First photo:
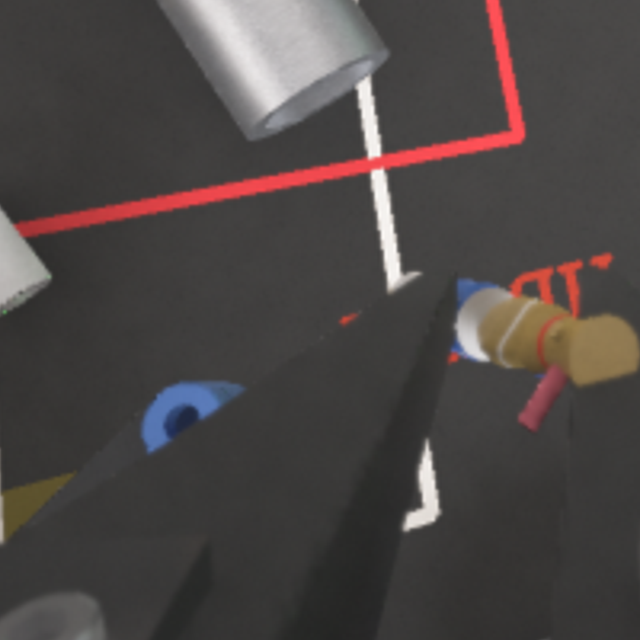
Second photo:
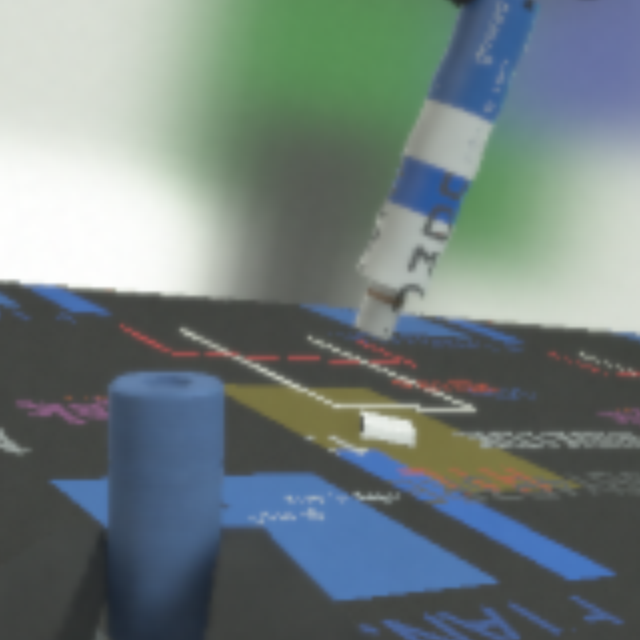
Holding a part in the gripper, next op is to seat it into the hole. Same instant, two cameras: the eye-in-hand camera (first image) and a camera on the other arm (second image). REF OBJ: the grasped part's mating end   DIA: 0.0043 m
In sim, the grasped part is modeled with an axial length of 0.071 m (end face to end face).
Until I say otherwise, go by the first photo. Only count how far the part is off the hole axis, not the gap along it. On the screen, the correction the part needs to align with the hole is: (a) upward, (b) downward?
(b) downward
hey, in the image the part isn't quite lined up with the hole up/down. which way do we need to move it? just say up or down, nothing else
down
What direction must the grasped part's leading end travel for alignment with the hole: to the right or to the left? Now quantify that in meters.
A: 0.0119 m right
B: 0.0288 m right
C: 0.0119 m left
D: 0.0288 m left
D
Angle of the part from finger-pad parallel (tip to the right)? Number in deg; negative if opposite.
-25
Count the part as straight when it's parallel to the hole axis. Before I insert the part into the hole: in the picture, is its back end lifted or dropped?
Dropped
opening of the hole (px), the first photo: (182, 422)
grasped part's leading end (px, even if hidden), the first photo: (405, 299)
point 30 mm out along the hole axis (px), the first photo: (102, 430)
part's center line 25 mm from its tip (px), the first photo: (452, 313)
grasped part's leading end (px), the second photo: (371, 332)
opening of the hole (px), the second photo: (167, 381)
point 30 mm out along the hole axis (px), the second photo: (172, 46)
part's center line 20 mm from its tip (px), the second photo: (438, 165)
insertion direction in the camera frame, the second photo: [-0.02, 1.00, 0.08]
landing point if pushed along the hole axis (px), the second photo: (371, 339)
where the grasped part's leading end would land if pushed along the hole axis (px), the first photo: (406, 300)
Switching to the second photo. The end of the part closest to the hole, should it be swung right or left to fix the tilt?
It should be swung right.
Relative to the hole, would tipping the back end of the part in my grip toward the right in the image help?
No
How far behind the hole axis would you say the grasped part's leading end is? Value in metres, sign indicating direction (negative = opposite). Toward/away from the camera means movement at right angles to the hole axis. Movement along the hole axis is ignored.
0.0263
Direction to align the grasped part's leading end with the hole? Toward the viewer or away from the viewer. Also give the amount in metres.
toward, 0.0263 m
